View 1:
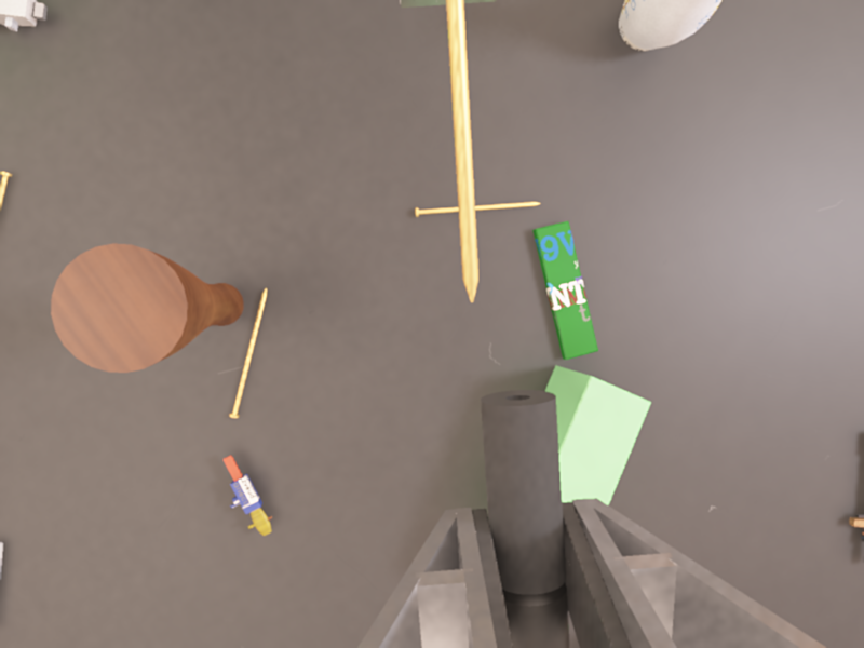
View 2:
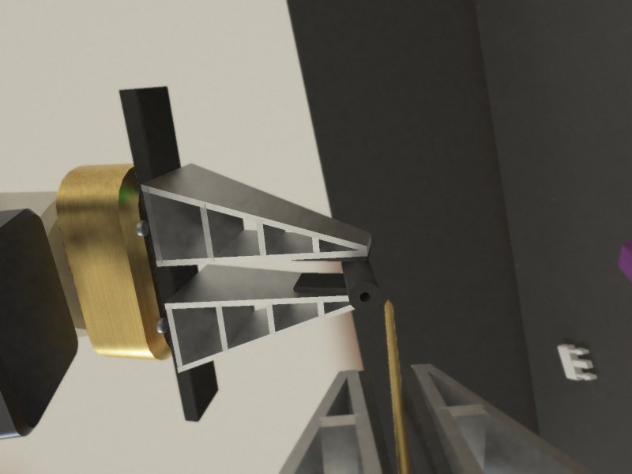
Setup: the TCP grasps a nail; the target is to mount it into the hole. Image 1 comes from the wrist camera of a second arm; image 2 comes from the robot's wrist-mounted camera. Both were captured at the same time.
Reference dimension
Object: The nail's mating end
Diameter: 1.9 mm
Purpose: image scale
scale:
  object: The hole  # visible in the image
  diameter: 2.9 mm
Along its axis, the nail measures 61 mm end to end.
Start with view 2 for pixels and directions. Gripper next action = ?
Tilt the nail's rear end 7 degrees to the right, pivoting on its tip. Shift the nail 5.3 mm to the left and 3.0 mm further from the camera. Then guide it straight in.

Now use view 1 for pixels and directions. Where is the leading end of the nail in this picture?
[472, 302]

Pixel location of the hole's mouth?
[517, 397]

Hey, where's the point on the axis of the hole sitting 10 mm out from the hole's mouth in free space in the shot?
[512, 313]

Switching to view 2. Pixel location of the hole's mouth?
[365, 297]

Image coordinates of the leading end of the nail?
[388, 300]

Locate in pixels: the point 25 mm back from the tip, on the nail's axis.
[393, 359]

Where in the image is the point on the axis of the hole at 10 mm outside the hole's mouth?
[370, 314]

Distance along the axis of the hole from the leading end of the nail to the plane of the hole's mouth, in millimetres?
11.4 mm

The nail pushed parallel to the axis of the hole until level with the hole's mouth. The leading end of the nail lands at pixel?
[380, 281]

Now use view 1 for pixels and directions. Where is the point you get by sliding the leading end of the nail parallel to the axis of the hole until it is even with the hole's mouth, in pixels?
[478, 393]

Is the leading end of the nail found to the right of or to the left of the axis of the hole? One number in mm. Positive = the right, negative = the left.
-4.7
